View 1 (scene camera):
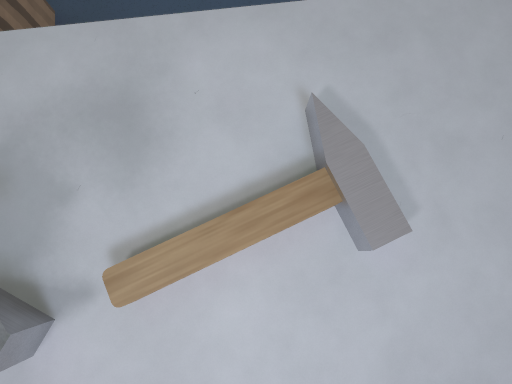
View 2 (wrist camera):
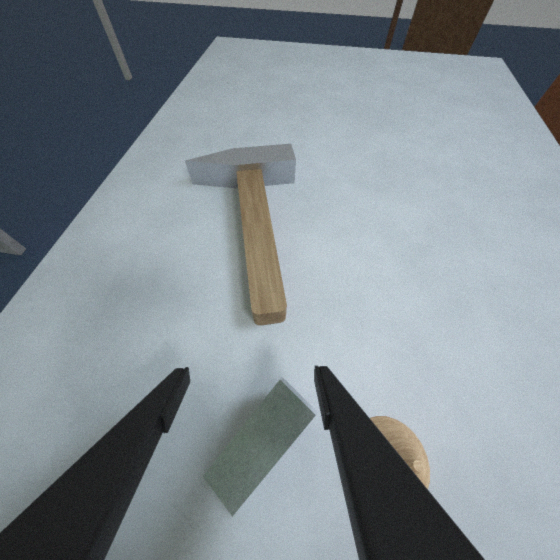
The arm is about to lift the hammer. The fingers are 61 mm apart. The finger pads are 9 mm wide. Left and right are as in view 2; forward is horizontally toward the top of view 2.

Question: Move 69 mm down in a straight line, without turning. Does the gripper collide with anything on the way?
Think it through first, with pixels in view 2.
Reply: Path of the gripper's tip: (252, 373) to (259, 394)
Height above the table: 74 mm to 5 mm
After 36 mm, a finger hits the steel wedge at (309, 404).
Answer: Yes
